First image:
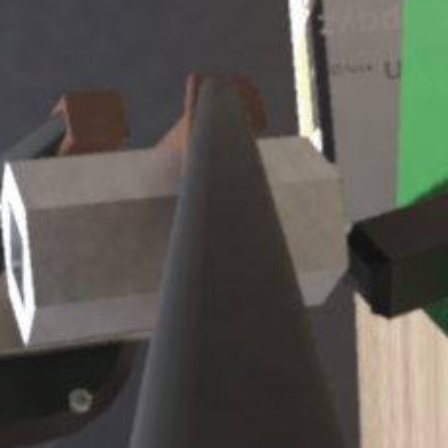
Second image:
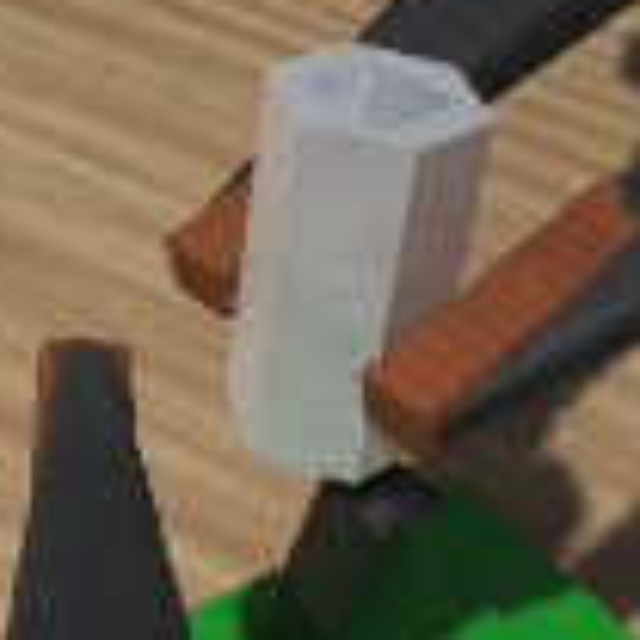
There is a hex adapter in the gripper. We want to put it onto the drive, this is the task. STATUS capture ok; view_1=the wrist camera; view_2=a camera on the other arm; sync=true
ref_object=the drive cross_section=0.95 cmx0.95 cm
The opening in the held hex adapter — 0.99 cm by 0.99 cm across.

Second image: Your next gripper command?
Swing the hex adapter's tail end 10° to the right, pivoting on its leading end. Shift the hex adapter 8.1 mm to the right. Then push it straight on.
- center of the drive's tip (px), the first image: (358, 275)
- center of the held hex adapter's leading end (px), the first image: (317, 219)
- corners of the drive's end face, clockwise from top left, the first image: (342, 233), (374, 267), (373, 318), (342, 282)
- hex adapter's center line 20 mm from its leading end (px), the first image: (156, 238)
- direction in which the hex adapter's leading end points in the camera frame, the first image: [0.93, -0.10, 0.35]
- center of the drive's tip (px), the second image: (389, 477)
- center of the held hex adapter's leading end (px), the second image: (324, 419)
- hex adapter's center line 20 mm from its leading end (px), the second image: (354, 247)
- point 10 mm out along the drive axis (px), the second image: (424, 401)
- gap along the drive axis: 3.4 mm
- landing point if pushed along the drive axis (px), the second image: (314, 445)
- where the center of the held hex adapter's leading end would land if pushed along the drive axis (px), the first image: (342, 211)

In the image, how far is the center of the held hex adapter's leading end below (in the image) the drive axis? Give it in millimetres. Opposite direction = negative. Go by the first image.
-8.0

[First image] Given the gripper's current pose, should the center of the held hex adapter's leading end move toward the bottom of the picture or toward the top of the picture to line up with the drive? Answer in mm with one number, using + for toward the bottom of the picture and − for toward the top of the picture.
8.0
